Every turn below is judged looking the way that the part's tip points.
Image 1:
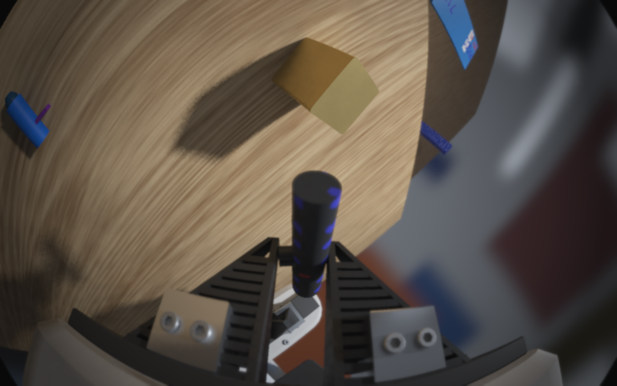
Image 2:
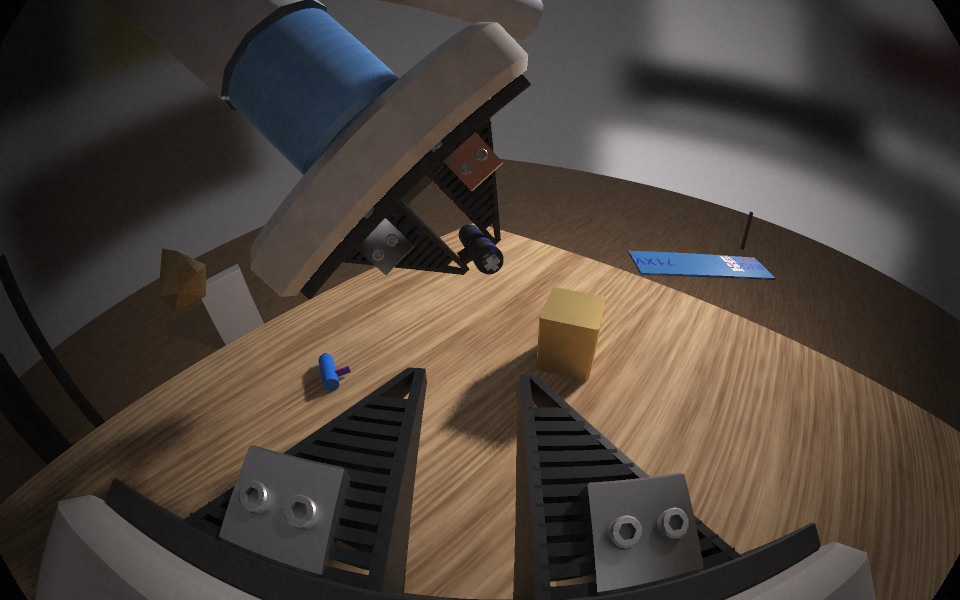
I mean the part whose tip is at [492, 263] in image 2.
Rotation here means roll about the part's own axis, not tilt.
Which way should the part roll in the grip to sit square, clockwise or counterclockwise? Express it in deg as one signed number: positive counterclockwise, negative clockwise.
-9

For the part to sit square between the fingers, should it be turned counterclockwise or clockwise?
Clockwise
